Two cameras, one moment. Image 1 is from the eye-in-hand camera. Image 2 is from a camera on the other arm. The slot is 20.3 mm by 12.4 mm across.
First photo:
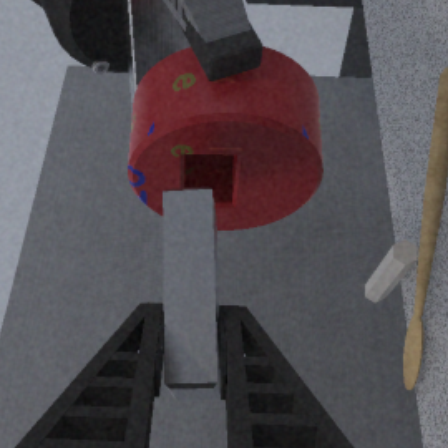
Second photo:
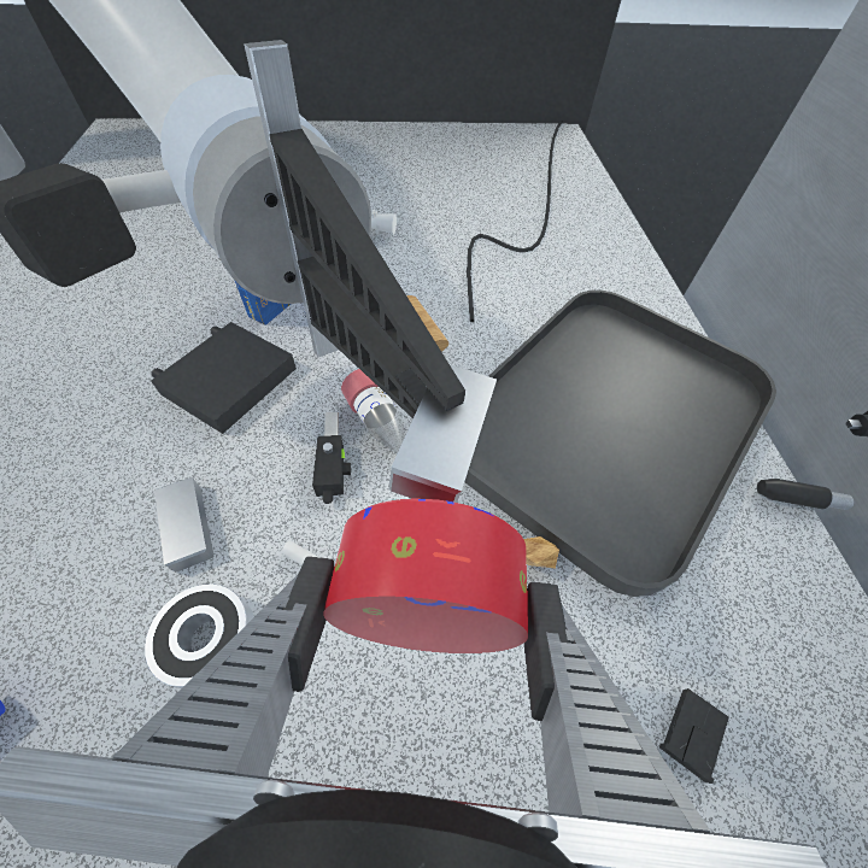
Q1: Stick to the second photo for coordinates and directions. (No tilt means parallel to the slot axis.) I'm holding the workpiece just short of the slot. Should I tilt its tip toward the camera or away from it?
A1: Away from the camera.
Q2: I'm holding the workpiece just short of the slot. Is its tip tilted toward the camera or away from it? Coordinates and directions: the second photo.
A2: Toward the camera.
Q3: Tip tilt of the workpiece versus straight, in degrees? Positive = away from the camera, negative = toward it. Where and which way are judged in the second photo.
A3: -3°
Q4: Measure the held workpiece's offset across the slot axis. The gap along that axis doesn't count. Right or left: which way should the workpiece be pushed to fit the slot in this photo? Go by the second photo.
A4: It should be pushed to the right.
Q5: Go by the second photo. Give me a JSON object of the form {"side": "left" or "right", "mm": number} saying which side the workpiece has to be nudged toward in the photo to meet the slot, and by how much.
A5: {"side": "right", "mm": 5.0}
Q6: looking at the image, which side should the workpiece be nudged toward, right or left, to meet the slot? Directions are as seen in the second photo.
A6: right
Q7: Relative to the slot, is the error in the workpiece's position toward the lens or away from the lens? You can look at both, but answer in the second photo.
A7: Toward the lens
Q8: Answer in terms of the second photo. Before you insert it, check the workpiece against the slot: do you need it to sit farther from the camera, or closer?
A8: Farther
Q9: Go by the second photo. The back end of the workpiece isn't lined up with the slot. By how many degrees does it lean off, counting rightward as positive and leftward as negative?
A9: +11°
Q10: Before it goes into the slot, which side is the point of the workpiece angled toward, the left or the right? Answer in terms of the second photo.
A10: It's angled toward the left.
